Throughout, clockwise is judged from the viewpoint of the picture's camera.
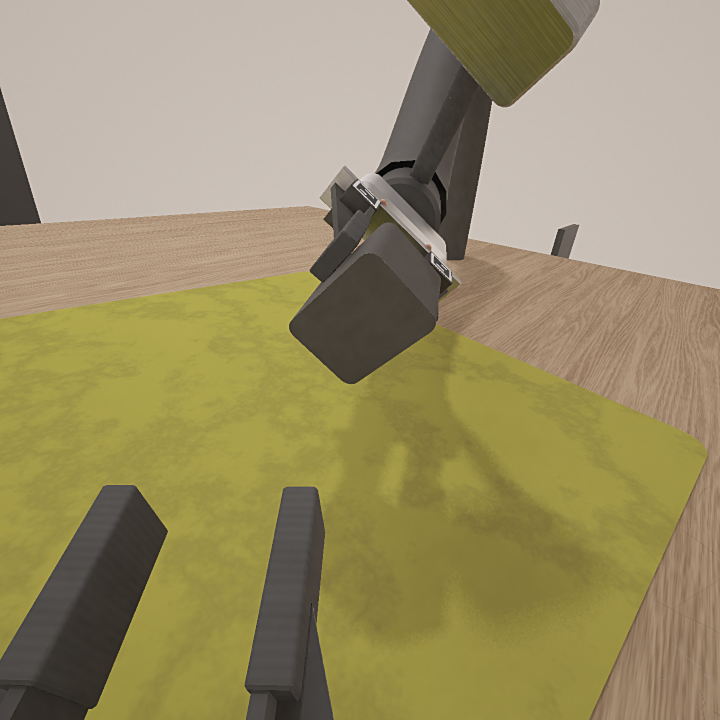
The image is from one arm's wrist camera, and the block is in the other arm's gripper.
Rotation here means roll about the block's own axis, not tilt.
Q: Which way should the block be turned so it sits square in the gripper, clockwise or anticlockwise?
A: Anticlockwise
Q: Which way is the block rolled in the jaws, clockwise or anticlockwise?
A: Clockwise
